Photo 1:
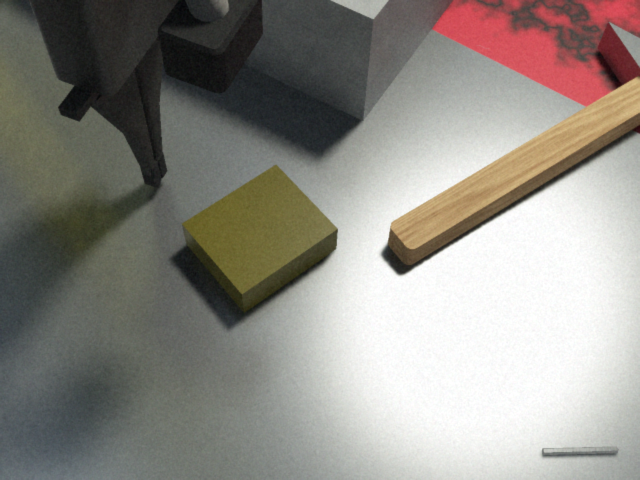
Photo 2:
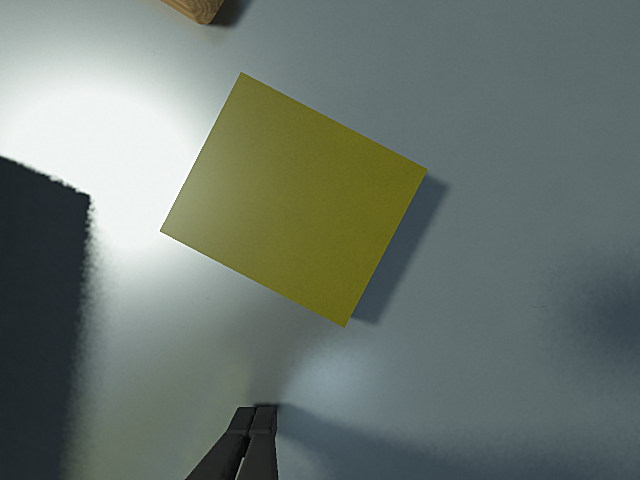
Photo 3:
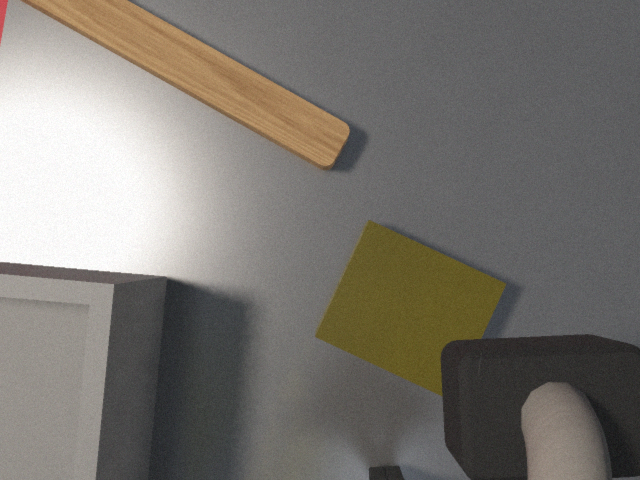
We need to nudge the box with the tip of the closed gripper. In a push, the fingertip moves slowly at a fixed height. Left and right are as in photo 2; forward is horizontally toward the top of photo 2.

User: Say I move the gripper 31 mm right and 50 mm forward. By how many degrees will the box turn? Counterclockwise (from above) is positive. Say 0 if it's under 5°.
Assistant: 24
